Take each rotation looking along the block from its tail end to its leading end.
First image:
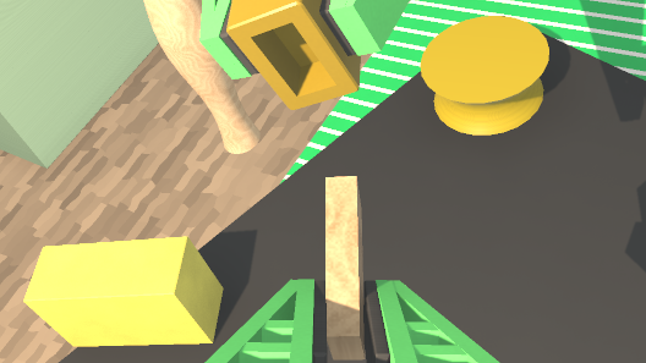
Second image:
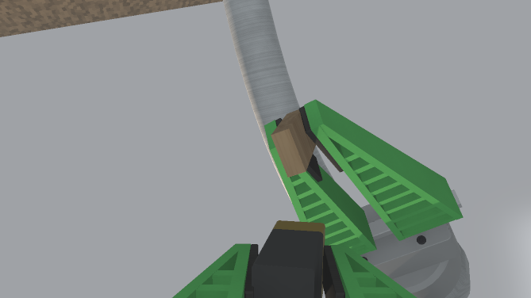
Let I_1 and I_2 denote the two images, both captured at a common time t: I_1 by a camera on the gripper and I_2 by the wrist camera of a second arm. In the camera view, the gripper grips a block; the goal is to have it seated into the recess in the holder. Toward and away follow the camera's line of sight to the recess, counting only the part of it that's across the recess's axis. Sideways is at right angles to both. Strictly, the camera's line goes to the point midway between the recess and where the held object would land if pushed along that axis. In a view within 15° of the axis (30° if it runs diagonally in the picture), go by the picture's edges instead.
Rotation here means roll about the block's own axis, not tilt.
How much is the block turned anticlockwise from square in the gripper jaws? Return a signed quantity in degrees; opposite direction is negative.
7
